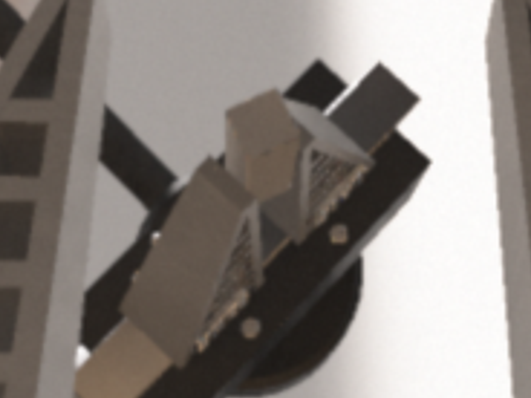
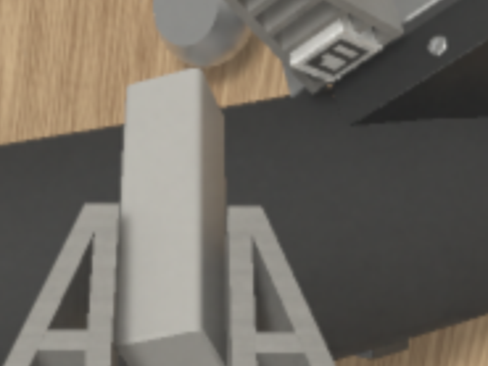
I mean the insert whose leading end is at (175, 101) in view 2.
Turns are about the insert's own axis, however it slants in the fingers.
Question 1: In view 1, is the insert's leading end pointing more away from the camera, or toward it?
toward
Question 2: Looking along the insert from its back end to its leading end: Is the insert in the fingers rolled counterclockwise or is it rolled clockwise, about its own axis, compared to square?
counterclockwise
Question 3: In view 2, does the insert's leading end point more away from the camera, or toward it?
away
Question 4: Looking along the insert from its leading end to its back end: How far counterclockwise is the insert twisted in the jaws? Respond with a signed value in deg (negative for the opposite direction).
-21
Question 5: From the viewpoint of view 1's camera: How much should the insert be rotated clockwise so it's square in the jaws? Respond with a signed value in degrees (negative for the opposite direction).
-21
